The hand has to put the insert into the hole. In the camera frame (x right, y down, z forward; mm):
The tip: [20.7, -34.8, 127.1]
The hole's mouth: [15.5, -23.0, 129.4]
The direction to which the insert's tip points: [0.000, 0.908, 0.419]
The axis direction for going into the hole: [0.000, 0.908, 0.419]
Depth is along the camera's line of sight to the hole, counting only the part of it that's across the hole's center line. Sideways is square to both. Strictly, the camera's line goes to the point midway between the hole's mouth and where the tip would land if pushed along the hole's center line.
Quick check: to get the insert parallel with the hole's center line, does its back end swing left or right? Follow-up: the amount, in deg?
0.0 degrees
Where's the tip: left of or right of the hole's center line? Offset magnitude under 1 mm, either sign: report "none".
Right
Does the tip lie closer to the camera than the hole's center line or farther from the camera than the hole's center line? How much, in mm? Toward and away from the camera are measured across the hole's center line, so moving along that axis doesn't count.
Farther, 3.5 mm
